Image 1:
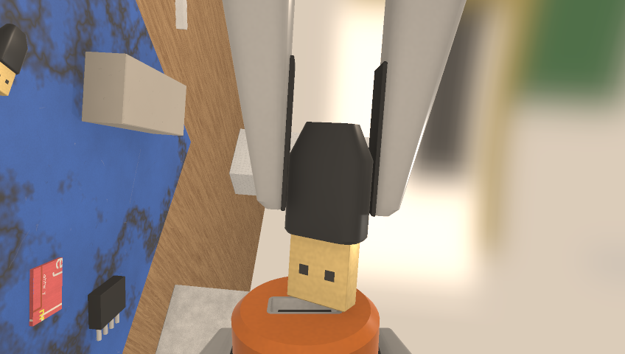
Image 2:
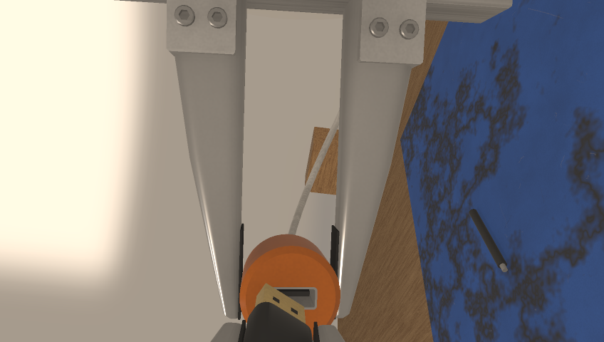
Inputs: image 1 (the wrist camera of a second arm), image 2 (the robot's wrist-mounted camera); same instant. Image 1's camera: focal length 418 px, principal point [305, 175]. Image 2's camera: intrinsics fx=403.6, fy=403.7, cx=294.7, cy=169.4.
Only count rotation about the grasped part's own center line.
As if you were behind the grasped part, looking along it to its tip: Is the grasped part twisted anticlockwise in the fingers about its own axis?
No
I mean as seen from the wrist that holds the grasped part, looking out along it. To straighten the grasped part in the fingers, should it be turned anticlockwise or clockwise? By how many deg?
32 degrees anticlockwise
